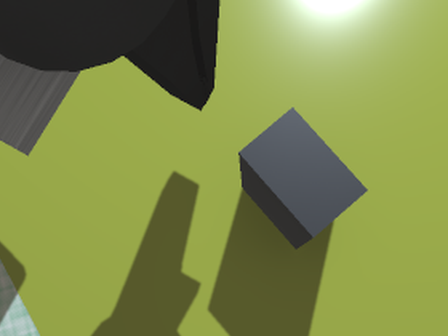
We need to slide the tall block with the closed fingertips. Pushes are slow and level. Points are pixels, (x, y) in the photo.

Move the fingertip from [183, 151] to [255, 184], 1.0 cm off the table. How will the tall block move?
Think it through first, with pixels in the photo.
In the photo, it goes mostly right.
The center of mass is at [294, 188]. Projected to the push's height, it's at [290, 198].
The push's line passes through the center of mass.
Pushing right, through the center of mass, slides it with almost no turn.
Answer: It slides along with almost no turn.
